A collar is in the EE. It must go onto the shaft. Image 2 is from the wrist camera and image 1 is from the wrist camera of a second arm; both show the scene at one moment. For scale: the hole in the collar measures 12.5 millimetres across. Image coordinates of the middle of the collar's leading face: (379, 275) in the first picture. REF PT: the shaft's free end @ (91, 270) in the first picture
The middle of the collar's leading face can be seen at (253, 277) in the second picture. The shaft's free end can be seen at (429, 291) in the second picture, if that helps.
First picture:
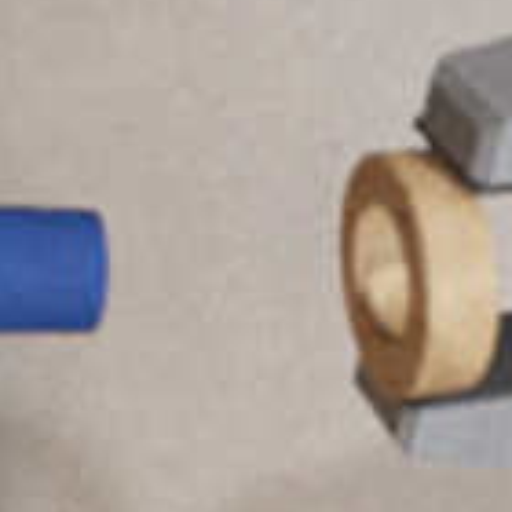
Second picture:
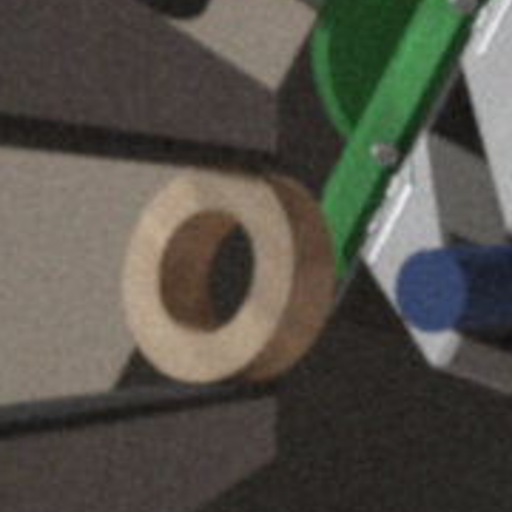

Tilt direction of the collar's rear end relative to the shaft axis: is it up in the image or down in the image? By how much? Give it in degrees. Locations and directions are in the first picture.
Up, 7°
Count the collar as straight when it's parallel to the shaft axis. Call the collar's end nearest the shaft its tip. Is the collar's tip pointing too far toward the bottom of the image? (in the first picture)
Yes
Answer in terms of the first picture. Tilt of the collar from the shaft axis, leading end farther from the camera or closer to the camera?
Farther
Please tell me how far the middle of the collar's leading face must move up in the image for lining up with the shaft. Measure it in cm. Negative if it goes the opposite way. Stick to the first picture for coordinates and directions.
0.01
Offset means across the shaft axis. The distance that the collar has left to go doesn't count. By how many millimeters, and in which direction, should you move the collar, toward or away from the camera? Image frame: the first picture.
5.2 mm away from the camera
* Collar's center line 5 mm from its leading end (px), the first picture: (433, 269)
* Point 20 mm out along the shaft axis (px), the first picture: (320, 274)
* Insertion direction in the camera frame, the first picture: [-0.85, -0.02, -0.53]
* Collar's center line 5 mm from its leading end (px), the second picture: (214, 272)
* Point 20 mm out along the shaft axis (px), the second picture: (310, 303)
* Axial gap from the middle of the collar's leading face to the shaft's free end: 2.32 cm
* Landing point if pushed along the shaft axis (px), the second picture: (399, 267)
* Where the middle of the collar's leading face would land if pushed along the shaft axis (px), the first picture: (109, 272)
